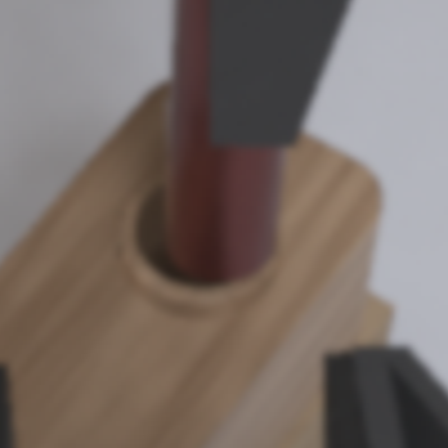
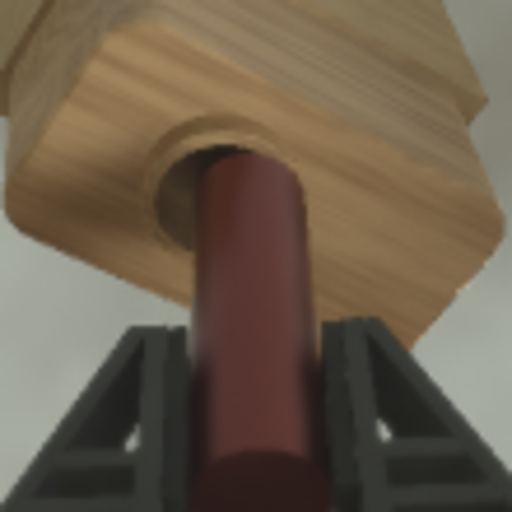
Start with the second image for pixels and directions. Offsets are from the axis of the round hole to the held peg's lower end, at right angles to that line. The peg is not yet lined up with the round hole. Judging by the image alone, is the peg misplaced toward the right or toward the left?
Toward the right
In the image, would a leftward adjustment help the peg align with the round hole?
Yes
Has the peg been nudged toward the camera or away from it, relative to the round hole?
Toward it
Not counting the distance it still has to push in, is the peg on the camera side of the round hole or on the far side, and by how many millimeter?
On the camera side, 1.8 mm.
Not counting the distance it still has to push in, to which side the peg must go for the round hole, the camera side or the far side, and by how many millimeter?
To the far side, 1.8 mm.
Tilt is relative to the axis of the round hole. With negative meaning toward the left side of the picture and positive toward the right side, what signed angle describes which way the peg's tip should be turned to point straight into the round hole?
-4°
